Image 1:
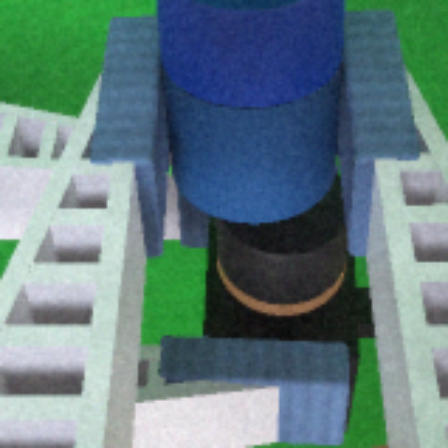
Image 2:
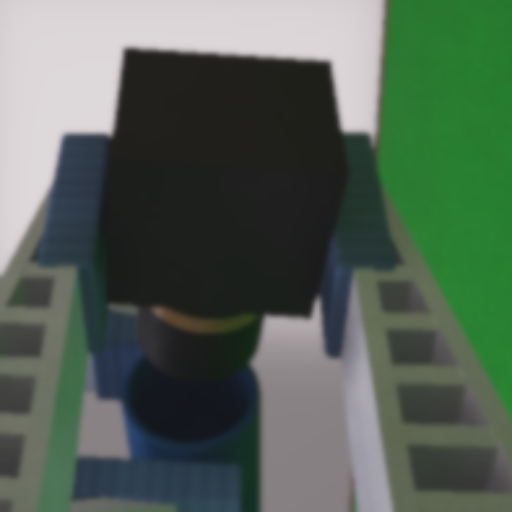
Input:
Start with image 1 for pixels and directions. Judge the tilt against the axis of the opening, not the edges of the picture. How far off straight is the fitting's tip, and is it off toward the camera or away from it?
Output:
8°, toward the camera
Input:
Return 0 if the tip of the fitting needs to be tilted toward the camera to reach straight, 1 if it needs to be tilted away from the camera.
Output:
1
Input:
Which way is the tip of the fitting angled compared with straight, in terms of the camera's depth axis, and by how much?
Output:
Toward the camera, 8°
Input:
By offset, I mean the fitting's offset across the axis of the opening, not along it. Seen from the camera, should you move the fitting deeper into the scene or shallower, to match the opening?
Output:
Shallower
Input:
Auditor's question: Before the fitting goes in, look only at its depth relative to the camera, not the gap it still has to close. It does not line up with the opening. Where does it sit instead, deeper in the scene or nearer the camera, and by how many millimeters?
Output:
Deeper in the scene, 1.6 mm
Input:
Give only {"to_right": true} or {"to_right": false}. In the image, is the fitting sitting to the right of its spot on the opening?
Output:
{"to_right": true}
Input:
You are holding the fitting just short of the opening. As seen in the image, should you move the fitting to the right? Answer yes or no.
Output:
No
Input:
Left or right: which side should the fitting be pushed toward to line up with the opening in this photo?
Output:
left
